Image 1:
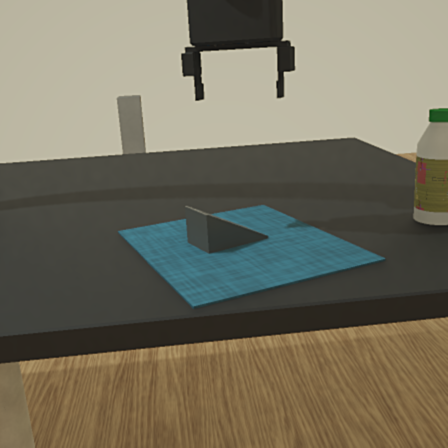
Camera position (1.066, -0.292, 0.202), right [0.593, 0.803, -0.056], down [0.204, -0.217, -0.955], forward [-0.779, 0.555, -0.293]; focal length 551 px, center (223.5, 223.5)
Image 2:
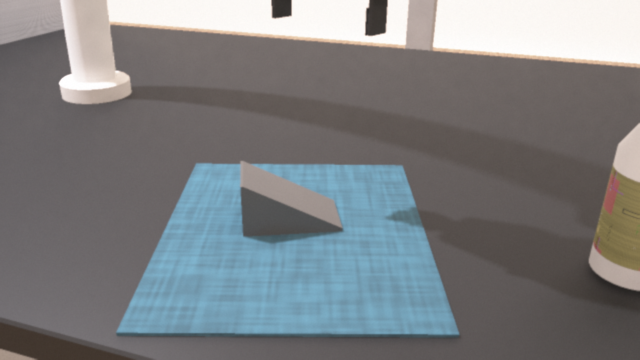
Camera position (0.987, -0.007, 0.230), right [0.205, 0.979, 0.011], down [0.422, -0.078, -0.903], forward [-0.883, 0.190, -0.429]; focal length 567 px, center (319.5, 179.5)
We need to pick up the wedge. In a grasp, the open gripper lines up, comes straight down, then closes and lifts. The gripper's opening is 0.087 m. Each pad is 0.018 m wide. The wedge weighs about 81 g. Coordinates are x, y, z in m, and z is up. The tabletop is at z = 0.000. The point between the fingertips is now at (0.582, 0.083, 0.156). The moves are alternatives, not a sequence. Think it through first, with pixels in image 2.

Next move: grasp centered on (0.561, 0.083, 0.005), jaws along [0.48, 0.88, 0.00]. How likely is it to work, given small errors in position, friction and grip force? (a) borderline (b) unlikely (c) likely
Open fingertips: (270, 191) and (366, 206)
Their height above the table: 0.005 m
Way in: clear.
The fingers overlap it by 0.017 m from their tips.
They meet a corner or a slope.
That's too steep for friction to hold.
Answer: b

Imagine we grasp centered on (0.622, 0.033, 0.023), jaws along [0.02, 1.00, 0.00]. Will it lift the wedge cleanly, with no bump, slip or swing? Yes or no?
Open fingertips: (207, 224) and (325, 214)
Their height above the table: 0.023 m
Way in: clear.
Between the pads: nothing. They close 0.006 m to the side of it.
Answer: No
